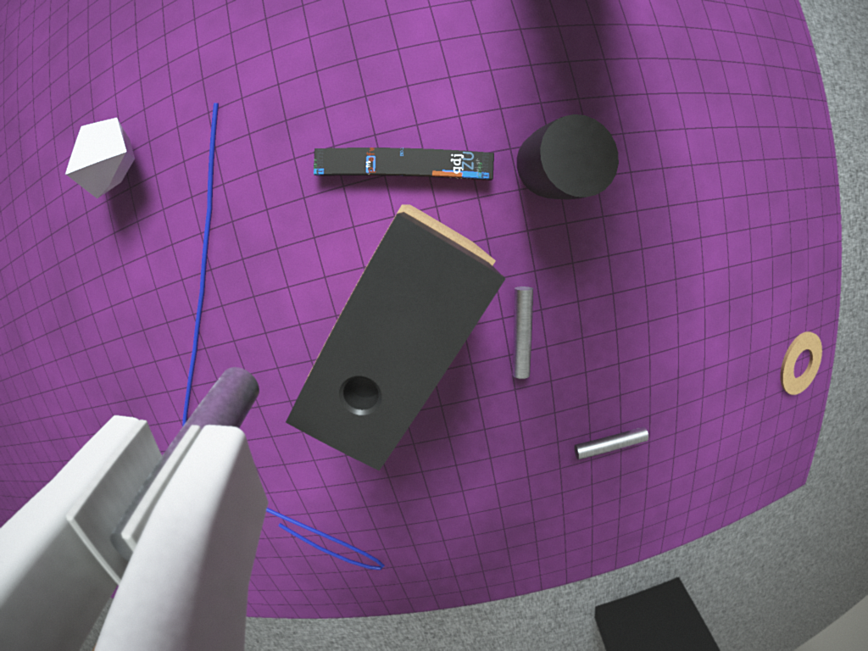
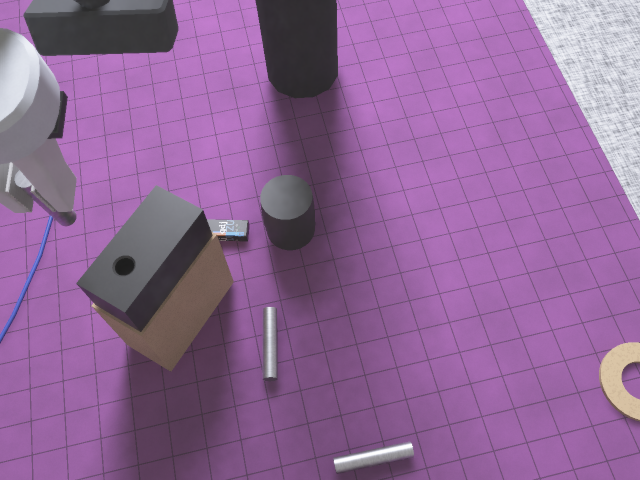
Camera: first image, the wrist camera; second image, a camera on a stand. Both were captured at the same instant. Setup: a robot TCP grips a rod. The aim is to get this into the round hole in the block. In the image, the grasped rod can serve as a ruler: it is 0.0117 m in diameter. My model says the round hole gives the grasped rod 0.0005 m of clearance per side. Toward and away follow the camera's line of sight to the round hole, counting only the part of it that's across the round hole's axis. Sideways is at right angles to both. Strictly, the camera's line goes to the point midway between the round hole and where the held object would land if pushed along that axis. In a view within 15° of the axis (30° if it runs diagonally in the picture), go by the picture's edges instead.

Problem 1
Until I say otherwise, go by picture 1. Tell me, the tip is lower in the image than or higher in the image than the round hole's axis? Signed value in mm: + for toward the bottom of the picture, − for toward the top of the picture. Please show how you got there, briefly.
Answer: Tip at (239, 385), round hole at (360, 395)
Gap along the axis ≈ 32.9 mm
Pushed straight in, it lands at (277, 346)
Its miss has a component of 48.9 px toward the top of the picture
Scale that way ≈ 2.67 px/mm
Offset = 48.9 / 2.67 = 18.3 mm
Answer: -18.3

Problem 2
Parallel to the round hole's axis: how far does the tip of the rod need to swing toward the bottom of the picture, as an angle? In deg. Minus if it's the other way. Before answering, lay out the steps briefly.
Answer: Tip at (239, 385)
10 mm back along its center line: (226, 406)
If it were straight, that would be at (224, 401)
The difference has a component of 4.7 px toward the bottom of the picture
At about 3.55 px/mm, that's 4.7 / 3.55 = 1.3 mm
Its tail end leans asin(1.3 / 10) = 7° that way, so its tip points toward the top of the picture
Answer: +7

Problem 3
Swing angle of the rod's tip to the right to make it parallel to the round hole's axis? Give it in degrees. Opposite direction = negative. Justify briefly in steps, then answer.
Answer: Tip at (239, 385)
10 mm back along its center line: (226, 406)
If it were straight, that would be at (224, 401)
The difference has a component of 0.2 px to the right
At about 3.33 px/mm, that's 0.2 / 3.33 = 0.1 mm
Its tail end leans asin(0.1 / 10) = 1° that way, so its tip points to the left
Answer: +1
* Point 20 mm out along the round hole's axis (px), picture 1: (350, 424)
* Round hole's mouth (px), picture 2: (123, 265)
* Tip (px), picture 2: (67, 217)
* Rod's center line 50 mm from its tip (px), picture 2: (31, 183)
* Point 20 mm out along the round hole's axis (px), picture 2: (114, 252)
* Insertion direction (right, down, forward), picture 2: [0.03, 0.46, 0.89]
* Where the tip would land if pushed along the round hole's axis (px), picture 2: (85, 241)

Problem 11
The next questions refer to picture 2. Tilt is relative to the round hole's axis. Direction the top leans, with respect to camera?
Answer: Toward the camera.

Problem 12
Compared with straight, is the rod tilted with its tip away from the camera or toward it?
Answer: It's tilted with its tip away from the camera.
